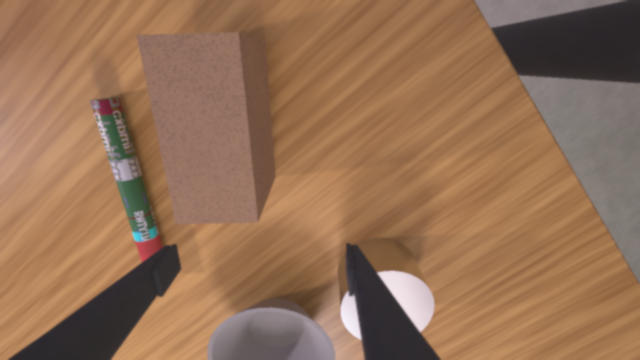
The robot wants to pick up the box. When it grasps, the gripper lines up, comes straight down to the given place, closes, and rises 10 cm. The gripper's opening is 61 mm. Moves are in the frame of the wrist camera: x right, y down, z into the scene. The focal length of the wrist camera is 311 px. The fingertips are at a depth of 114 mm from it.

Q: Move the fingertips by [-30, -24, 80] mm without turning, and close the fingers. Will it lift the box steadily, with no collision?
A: Yes.

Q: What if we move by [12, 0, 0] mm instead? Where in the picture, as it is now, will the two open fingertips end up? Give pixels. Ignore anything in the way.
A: [212, 256] and [378, 255]

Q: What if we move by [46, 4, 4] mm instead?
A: [306, 264] and [466, 264]

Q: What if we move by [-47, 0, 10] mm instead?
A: [72, 250] and [224, 249]

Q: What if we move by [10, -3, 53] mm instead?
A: [242, 226] and [355, 225]
